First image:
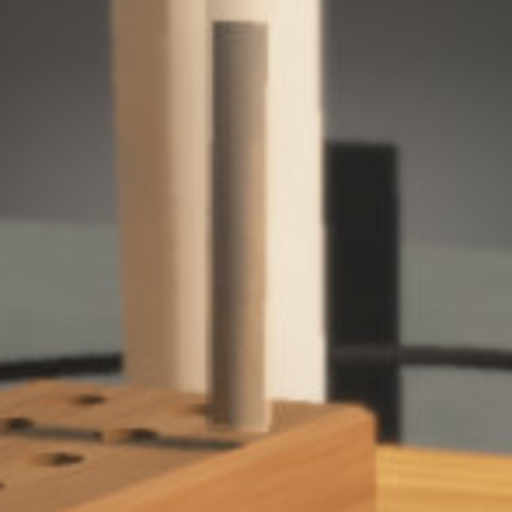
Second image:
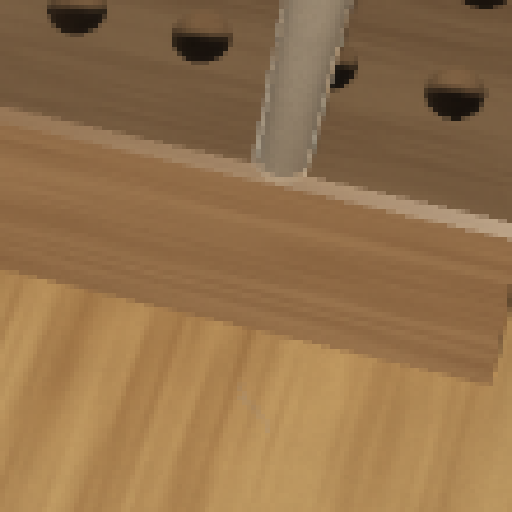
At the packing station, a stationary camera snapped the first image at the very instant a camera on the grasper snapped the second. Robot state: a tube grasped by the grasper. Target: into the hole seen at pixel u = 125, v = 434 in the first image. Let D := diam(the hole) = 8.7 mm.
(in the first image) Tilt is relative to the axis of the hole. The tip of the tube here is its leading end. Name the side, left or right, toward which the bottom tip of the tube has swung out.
left

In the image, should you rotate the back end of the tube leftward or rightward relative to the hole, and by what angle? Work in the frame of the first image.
Leftward, 2°

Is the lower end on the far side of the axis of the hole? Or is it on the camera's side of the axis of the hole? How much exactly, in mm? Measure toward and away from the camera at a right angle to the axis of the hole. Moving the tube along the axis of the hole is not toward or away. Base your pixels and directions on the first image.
camera's side, 10 mm

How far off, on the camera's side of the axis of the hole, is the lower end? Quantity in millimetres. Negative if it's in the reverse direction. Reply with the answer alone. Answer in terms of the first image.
10

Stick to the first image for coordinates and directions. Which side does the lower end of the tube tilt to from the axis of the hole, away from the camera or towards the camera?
towards

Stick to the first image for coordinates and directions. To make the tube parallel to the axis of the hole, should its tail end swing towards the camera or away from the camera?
towards

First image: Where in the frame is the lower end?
(237, 431)

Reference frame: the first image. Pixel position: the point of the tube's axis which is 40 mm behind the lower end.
(239, 105)

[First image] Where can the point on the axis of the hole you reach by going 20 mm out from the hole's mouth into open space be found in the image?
(120, 277)

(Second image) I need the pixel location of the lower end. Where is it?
(281, 160)

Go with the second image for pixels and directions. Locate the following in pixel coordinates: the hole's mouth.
(327, 64)

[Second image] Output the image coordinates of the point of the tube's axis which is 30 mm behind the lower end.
(307, 44)

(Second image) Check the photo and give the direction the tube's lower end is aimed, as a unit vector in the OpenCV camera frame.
[-0.16, 0.34, 0.93]

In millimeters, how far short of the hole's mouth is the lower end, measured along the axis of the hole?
2 mm

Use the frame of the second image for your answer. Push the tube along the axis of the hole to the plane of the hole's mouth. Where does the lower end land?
(282, 167)

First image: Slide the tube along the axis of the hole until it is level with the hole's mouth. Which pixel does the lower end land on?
(237, 447)
